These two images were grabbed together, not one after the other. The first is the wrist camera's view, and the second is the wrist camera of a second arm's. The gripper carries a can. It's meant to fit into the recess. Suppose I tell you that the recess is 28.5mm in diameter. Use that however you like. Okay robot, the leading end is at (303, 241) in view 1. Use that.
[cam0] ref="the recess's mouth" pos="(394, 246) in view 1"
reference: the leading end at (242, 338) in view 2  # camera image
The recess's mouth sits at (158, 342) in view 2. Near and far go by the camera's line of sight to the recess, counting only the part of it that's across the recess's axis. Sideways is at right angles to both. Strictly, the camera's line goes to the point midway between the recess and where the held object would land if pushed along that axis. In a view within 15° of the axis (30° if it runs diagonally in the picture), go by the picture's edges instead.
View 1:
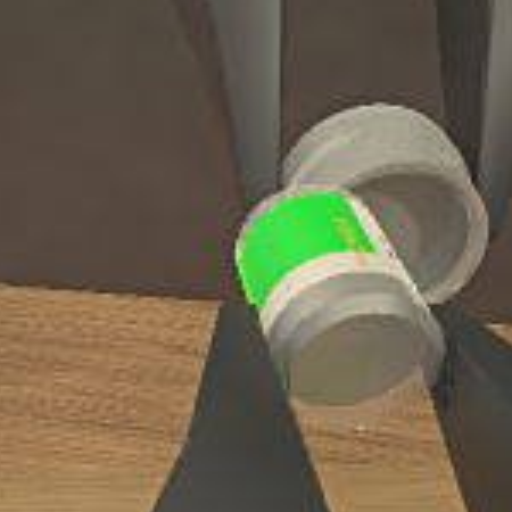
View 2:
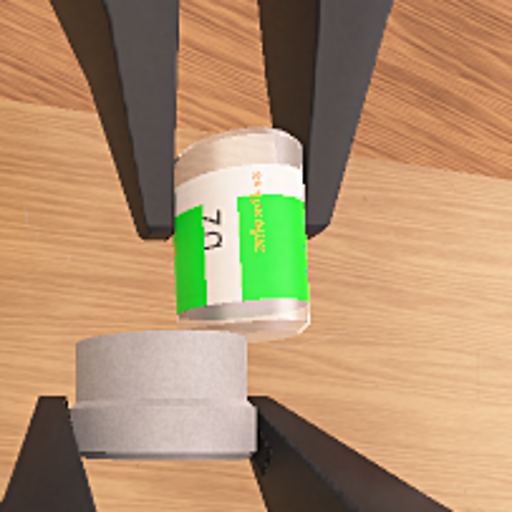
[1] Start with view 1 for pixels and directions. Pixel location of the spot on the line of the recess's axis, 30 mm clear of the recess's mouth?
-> (443, 344)

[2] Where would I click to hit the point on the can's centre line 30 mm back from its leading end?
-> (345, 336)

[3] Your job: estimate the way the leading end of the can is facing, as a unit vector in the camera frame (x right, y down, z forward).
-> [-0.06, -0.55, 0.83]

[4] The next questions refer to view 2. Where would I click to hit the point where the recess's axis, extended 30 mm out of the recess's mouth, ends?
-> (156, 201)

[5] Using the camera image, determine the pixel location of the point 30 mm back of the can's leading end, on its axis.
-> (235, 195)

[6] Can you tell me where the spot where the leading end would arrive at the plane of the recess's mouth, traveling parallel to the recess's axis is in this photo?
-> (242, 342)

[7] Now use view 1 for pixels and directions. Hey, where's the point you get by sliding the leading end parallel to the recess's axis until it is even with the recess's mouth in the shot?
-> (302, 240)

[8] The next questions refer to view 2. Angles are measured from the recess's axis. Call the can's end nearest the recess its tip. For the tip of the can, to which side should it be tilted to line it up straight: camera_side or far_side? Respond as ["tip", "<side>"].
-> ["tip", "camera_side"]
